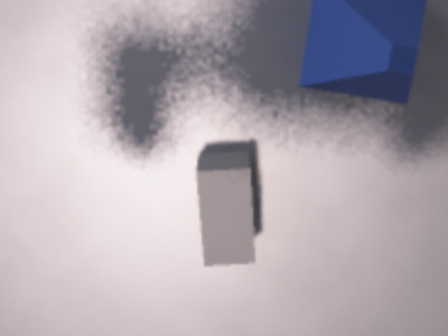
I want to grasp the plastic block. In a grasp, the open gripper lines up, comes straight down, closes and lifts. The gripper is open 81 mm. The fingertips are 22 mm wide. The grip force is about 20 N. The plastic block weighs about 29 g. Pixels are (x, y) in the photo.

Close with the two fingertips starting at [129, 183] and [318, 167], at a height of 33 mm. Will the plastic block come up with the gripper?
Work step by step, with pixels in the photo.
Way in: clear.
Between the pads: nothing. They close 2 mm short of it.
Answer: No.
